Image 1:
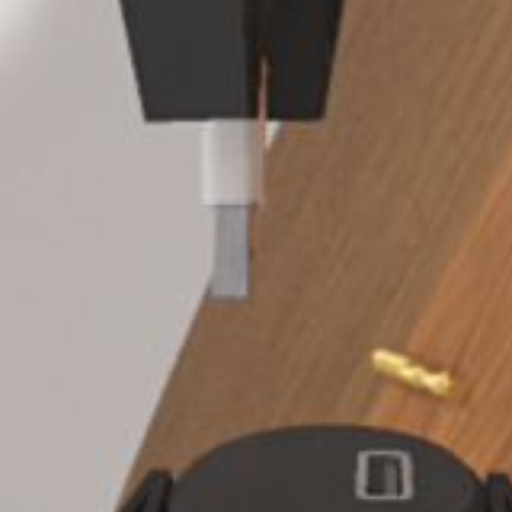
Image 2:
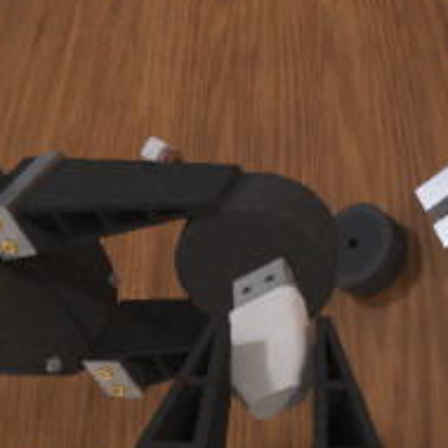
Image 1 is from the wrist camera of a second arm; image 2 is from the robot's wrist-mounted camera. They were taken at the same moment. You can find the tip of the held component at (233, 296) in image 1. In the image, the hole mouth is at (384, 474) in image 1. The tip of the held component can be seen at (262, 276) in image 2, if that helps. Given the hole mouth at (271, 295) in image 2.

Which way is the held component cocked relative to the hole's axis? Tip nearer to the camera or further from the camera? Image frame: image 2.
Further
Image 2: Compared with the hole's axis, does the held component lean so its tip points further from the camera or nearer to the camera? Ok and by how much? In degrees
7° further
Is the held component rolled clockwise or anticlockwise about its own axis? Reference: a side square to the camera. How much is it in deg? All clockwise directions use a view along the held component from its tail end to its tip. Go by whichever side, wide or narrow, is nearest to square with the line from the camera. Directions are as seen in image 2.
24° anticlockwise
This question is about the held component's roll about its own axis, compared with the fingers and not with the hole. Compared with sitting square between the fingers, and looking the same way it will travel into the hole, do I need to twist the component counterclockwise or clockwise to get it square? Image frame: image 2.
clockwise
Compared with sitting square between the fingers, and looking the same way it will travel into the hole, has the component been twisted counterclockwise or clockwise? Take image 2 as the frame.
counterclockwise
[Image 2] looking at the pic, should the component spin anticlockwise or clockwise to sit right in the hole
clockwise
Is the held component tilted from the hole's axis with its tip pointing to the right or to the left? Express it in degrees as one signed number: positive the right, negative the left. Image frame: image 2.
-11
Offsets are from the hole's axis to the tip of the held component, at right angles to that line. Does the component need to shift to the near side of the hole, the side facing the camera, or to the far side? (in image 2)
far
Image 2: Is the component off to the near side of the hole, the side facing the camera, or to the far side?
near
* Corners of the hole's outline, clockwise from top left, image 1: (366, 455), (401, 455), (403, 495), (365, 495)
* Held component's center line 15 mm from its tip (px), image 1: (234, 185)
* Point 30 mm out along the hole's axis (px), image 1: (386, 248)
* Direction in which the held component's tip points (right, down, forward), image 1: [-0.01, 0.99, 0.13]
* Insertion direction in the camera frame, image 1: [0.00, 0.94, 0.34]
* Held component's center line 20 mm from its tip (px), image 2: (268, 335)
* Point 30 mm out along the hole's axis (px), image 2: (253, 380)
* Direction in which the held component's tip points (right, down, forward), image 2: [-0.09, -0.53, 0.84]
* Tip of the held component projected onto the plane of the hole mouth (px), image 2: (275, 221)
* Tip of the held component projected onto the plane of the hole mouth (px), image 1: (240, 442)
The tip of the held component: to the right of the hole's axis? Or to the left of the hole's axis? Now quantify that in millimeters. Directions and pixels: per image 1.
20 mm left
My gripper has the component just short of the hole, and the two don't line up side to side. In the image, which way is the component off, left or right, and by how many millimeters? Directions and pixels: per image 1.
Left, 20 mm
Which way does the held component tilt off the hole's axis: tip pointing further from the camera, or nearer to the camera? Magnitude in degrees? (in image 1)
13° nearer
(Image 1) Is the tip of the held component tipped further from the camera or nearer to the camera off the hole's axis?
Nearer
